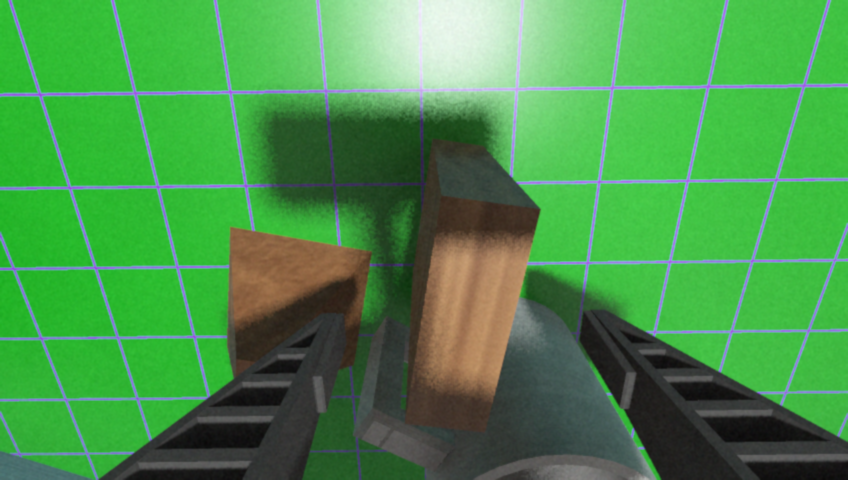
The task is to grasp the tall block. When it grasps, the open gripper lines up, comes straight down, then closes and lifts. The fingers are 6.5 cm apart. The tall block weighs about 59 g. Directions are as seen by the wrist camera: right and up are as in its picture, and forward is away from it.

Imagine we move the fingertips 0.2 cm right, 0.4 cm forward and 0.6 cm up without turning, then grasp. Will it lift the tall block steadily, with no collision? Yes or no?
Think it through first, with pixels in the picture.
Open fingertips: (355, 305) and (583, 302)
Their height above the table: 6.0 cm
Way in: clear.
The fingers overlap it by 2.6 cm from their tips.
Width at the pads: 2.2 cm
Once gripped, the pads press on it head-on.
Weight: about 59 g
Center of mass: (452, 253), 0.9 cm horizontally from the middle of where it's gripped
The pads can hold that.
Answer: Yes

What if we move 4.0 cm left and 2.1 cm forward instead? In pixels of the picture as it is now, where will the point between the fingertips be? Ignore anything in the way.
(335, 313)

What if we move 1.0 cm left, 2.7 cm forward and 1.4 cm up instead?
(425, 269)
